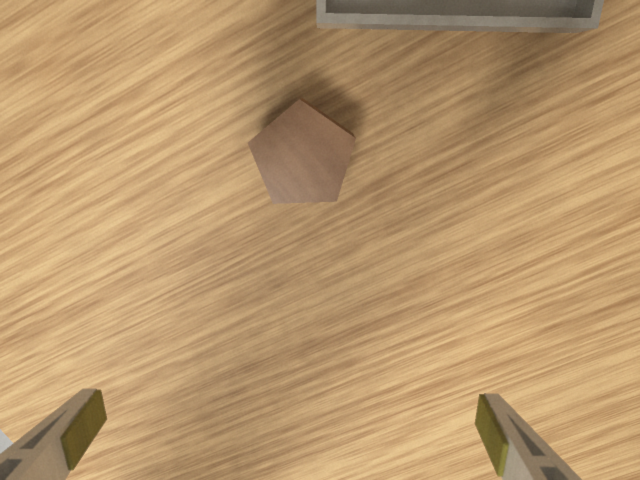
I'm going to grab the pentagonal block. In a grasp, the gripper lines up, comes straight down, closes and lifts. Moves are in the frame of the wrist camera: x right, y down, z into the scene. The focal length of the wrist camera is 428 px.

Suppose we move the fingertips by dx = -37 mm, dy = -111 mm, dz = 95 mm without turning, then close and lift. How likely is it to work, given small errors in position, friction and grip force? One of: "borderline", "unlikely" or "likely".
unlikely
